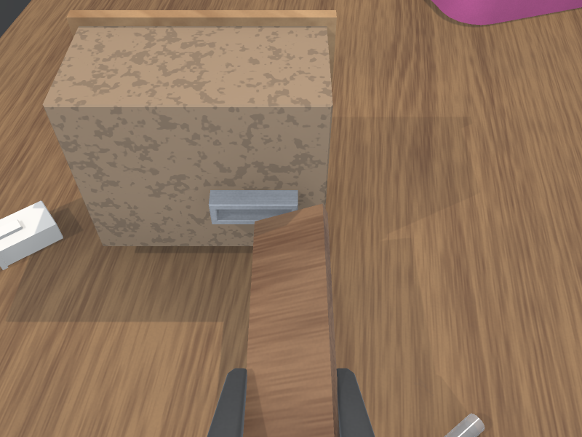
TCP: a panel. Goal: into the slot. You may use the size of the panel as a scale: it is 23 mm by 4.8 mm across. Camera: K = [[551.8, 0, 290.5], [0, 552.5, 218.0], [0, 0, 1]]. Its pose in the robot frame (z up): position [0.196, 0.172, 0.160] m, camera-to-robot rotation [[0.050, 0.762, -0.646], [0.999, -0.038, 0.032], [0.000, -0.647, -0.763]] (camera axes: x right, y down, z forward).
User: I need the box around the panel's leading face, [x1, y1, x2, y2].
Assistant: [254, 203, 327, 229]

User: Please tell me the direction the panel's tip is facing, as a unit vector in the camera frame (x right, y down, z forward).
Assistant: [0.00, -0.76, 0.65]

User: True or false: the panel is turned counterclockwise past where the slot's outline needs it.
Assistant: True

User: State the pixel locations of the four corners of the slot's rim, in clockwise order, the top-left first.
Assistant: (216, 210), (290, 210), (290, 220), (217, 220)

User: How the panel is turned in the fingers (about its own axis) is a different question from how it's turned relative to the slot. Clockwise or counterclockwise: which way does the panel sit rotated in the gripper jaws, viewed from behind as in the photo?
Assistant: Counterclockwise

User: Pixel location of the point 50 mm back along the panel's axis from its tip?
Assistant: (290, 364)

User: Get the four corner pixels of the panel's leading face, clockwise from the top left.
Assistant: (254, 220), (322, 203), (327, 212), (260, 229)

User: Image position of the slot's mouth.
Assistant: (253, 215)

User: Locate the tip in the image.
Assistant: (290, 216)

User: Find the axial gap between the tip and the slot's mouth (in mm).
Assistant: 0.4 mm

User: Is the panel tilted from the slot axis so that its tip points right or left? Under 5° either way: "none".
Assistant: none

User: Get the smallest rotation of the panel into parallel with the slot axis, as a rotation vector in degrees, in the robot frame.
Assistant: [0, 0, 0]

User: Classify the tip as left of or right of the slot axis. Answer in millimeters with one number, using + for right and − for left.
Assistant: 11.7

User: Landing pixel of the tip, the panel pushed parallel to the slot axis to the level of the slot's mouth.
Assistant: (290, 215)

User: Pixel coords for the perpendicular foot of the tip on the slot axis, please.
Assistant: (253, 216)

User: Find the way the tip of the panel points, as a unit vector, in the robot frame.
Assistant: [-1.00, 0.05, 0.00]
